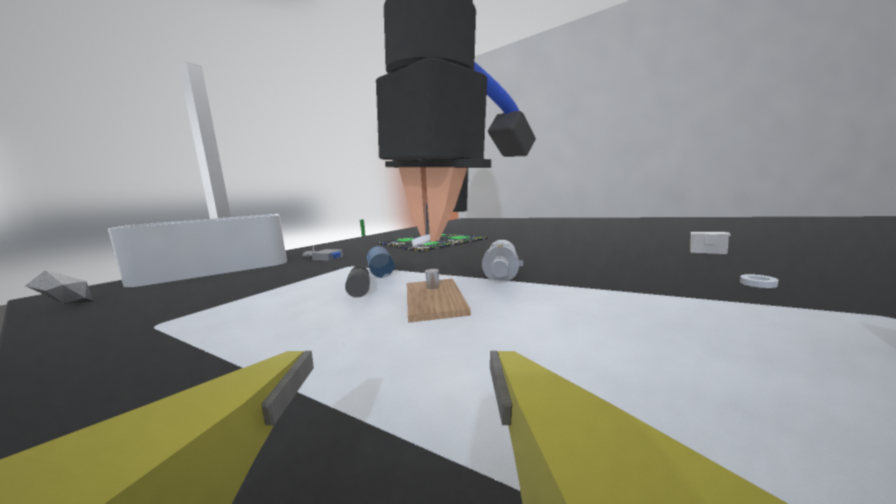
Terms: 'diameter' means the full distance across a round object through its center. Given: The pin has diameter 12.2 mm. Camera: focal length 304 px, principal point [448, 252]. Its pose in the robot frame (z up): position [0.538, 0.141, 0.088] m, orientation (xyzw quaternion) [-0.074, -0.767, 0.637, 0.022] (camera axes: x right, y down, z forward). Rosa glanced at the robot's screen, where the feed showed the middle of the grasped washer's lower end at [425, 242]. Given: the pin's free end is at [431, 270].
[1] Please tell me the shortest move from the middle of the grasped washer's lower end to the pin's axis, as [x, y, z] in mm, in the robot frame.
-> [-4.2, 1.7, 0.0]
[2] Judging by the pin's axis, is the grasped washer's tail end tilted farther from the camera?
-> Yes
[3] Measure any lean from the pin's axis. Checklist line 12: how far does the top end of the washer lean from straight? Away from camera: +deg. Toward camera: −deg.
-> 14°
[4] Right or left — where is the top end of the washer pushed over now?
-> It is pushed over to the left.
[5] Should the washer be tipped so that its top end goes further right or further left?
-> right
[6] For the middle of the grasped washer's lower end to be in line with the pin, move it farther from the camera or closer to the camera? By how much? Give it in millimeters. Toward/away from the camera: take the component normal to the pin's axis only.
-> Hard to tell from this view: somewhere between 7.0 mm closer and 8.0 mm farther. A closer look or another angle would help.
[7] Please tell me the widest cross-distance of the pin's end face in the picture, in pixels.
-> 14
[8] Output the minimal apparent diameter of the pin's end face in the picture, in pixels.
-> 3
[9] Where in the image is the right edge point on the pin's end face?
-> [438, 270]
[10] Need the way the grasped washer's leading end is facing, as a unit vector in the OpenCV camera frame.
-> [0.29, 0.96, -0.03]
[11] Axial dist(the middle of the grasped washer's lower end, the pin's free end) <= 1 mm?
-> No
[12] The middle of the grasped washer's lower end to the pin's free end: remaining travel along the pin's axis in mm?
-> 25.5 mm
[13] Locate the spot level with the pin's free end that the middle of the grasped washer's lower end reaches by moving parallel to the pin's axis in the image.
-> [427, 270]
